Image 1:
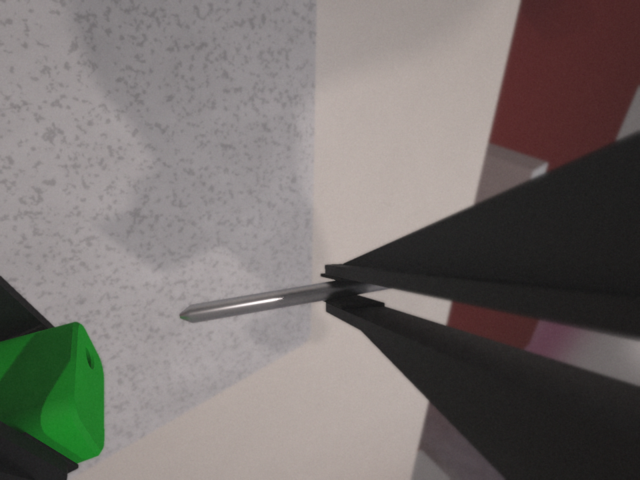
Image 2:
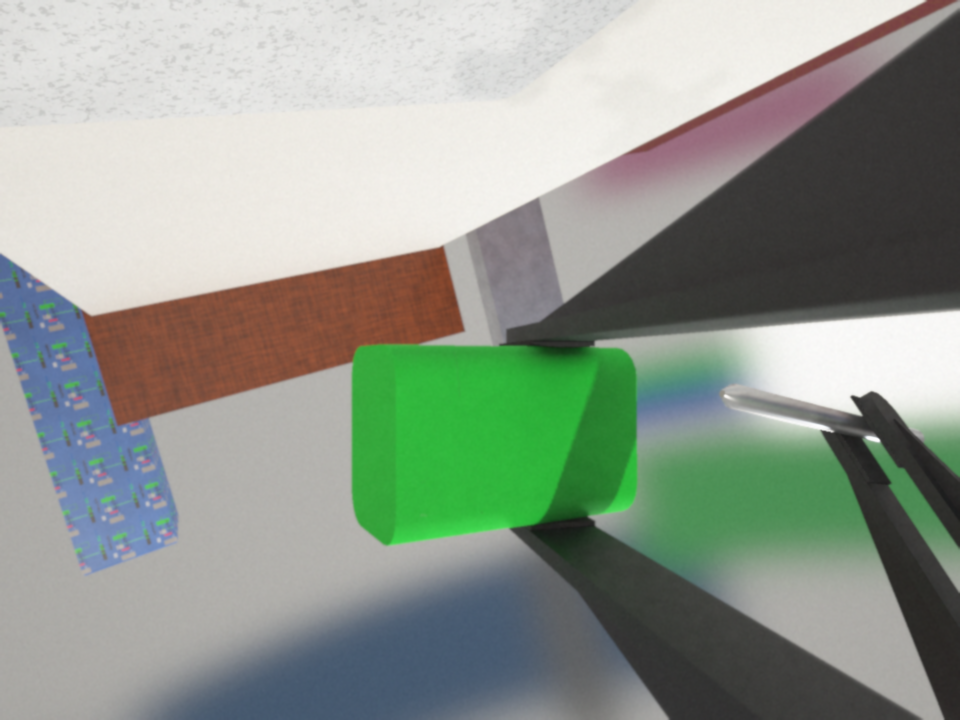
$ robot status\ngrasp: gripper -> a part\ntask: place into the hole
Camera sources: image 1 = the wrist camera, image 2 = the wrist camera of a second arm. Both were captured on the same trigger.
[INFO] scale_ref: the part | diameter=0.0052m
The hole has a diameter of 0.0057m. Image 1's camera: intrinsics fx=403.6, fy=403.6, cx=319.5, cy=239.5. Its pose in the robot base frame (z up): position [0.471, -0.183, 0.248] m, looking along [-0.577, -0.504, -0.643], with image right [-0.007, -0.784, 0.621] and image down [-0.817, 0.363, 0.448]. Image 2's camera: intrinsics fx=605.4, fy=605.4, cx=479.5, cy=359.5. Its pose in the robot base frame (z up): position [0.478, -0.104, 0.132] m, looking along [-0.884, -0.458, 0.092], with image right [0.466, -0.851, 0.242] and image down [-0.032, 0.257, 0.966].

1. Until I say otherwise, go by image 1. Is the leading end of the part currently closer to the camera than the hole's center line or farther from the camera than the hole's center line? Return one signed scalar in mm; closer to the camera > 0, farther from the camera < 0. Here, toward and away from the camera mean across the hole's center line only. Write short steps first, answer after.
Image 1: leading end at [180, 315], hole at [90, 356]
Image 2: leading end at [722, 393], hole at [604, 385]
Let g be the gap along the axis, d the offset away from image 1's camera, and s the offset downward in image 1
s ≈ -3.8 mm
In image 1 it looks 22.5 mm out along the axis: 0.97 g + 0.23 d = 22.5
In image 2 it looks 2.2 mm across the axis (down is positive): -0.74 d + 0.67 s = 2.2
Solving: g = 24.7 mm, d = -6.4 mm
So: 6.4
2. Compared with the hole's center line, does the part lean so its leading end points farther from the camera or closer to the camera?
Farther
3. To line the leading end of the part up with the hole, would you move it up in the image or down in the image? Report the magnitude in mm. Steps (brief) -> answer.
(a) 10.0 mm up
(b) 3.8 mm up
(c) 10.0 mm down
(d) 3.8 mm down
Leading end at [180, 315], hole at [90, 356]
Gap along the axis ≈ 24.6 mm
Pushed straight in, it lands at [80, 344]
Its miss has a component of 14.5 px up in the image
Scale that way ≈ 3.85 px/mm
Offset = 14.5 / 3.85 = 3.8 mm
So: d
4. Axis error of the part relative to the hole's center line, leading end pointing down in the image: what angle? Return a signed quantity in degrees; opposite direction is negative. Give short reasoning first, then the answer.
Leading end at [180, 315]
50 mm back along its center line: [355, 286]
If it were straight, that would be at [344, 268]
The difference has a component of 19.4 px down in the image
At about 3.31 px/mm, that's 19.4 / 3.31 = 5.9 mm
Its back end leans asin(5.9 / 50) = 7° that way, so its leading end points up in the image
So: -7
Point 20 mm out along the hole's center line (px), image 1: [167, 333]
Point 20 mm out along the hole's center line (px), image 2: [678, 383]
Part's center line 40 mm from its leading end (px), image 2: [843, 422]
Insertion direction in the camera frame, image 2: [-0.88, 0.00, -0.47]
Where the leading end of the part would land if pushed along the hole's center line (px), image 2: [629, 396]
